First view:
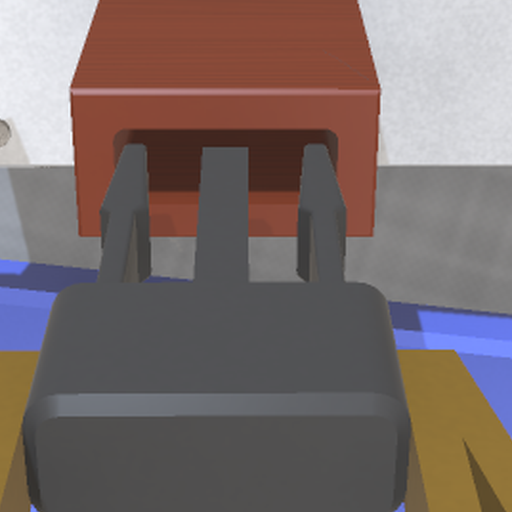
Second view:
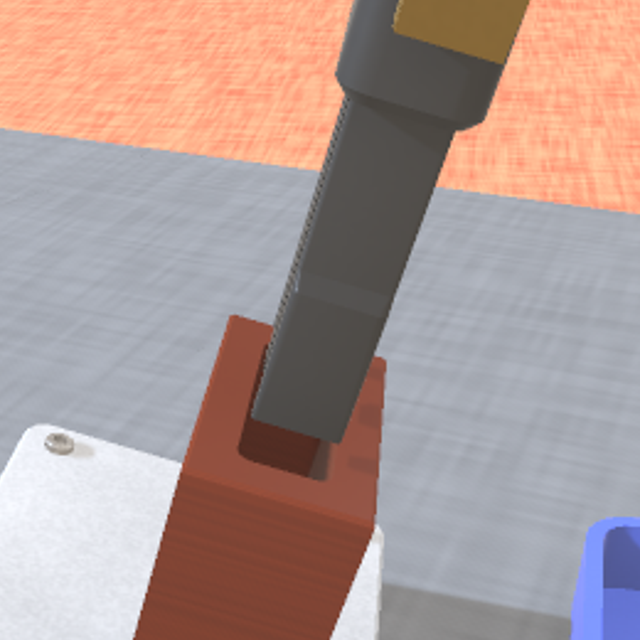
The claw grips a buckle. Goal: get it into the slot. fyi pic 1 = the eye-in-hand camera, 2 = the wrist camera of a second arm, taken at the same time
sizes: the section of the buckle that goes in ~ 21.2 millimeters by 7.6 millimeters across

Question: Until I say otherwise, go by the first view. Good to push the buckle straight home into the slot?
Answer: Yes. It's lined up and straight, so guide it straight in.

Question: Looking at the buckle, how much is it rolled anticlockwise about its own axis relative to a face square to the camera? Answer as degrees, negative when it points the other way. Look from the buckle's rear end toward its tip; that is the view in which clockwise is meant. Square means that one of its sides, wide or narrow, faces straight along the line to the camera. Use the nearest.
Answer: 2
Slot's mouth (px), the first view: [226, 166]
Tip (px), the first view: [225, 180]
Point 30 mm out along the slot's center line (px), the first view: [221, 338]
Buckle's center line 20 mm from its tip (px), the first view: [222, 290]
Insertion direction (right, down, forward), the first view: [-0.02, -0.43, 0.90]
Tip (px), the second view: [305, 377]
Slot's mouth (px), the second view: [295, 406]
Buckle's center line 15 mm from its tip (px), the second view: [359, 217]
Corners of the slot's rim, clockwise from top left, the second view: [265, 340], [347, 364], [332, 485], [235, 456]
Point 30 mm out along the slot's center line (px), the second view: [409, 67]
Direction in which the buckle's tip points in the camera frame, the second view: [-0.23, 0.78, 0.58]
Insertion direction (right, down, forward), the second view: [-0.23, 0.78, 0.58]
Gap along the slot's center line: 3.0 mm
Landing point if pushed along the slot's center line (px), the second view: [295, 406]
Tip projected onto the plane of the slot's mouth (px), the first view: [226, 166]

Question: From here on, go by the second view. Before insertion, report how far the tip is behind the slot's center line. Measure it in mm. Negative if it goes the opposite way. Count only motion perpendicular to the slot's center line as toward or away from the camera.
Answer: 0.0
